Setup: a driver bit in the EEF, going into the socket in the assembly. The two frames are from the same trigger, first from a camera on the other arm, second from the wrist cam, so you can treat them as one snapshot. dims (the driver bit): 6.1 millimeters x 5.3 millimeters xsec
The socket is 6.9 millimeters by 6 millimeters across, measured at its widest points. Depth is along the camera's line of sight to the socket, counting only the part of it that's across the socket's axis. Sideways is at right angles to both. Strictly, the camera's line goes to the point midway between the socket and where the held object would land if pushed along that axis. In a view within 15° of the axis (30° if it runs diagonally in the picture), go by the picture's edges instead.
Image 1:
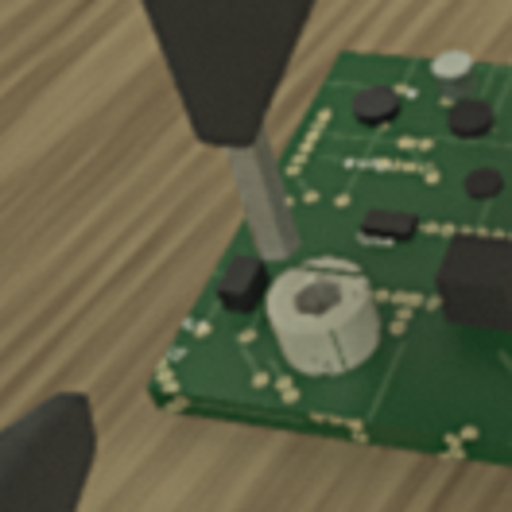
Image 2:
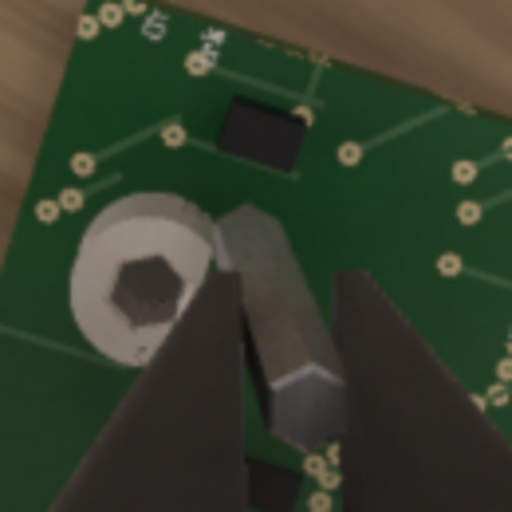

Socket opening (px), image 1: (316, 295)
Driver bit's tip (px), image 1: (279, 248)
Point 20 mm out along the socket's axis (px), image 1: (277, 186)
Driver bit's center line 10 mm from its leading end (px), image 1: (261, 190)
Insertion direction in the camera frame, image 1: [0.12, 0.68, 0.73]
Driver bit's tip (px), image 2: (246, 236)
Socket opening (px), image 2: (148, 293)
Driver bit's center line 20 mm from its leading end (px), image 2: (275, 316)
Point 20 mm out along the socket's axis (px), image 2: (133, 377)
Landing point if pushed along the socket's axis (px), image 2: (246, 232)
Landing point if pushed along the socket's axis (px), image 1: (281, 255)
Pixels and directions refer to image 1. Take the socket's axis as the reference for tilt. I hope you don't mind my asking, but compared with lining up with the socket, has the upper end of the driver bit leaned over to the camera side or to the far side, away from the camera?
Far side
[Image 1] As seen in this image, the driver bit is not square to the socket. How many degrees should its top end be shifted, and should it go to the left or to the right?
3 degrees, to the left
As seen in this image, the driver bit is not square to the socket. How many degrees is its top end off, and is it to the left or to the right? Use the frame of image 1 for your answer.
3 degrees, to the right
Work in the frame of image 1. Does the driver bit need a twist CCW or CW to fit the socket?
It needs a 16° twist CW.
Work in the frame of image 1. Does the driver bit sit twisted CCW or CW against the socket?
It sits twisted 16° CCW.
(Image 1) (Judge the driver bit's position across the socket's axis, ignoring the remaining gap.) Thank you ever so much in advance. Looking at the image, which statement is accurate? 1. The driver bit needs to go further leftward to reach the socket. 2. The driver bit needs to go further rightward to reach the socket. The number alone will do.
2
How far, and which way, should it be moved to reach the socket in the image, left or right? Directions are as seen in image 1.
2 mm right
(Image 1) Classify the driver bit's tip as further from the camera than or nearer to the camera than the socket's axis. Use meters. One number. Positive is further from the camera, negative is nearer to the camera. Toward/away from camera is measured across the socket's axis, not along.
0.010
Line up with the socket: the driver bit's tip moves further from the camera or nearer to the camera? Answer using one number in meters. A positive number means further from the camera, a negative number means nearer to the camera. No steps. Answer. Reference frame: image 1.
-0.010
